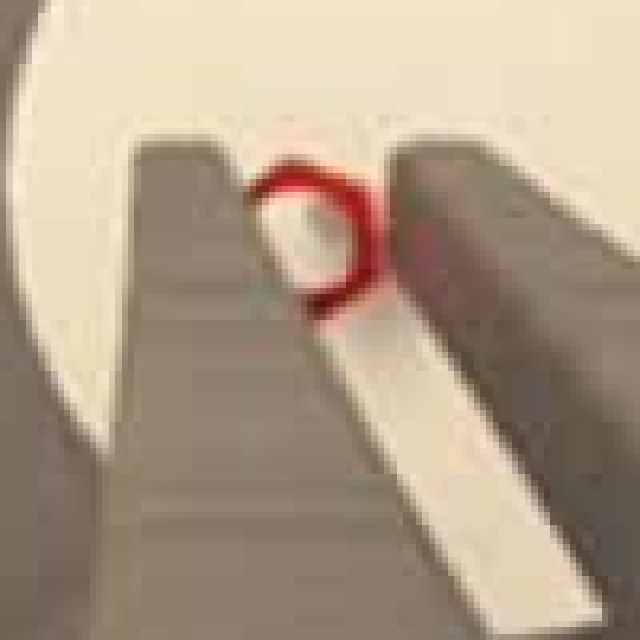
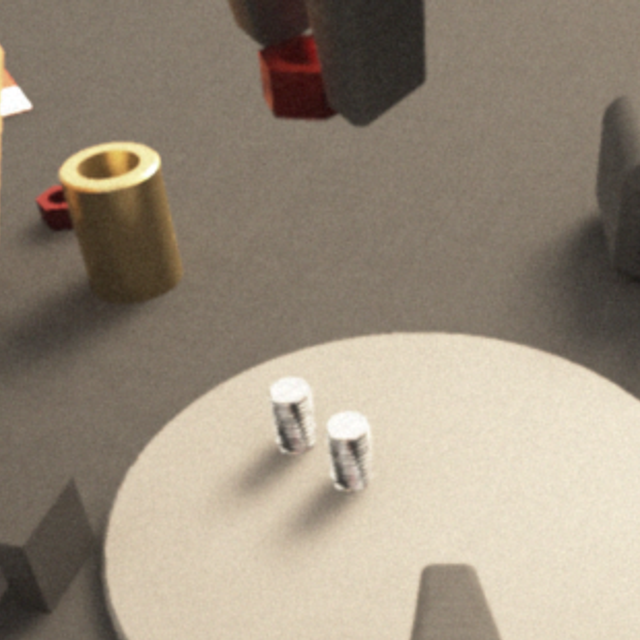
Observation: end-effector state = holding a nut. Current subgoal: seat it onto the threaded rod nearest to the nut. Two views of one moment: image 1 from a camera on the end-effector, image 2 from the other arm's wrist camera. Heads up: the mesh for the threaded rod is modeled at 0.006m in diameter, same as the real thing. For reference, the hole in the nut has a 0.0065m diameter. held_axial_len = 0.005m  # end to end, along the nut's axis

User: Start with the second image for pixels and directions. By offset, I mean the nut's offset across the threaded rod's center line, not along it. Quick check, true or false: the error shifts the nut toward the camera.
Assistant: False

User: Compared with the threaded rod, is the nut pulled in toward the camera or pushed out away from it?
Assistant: Pushed out
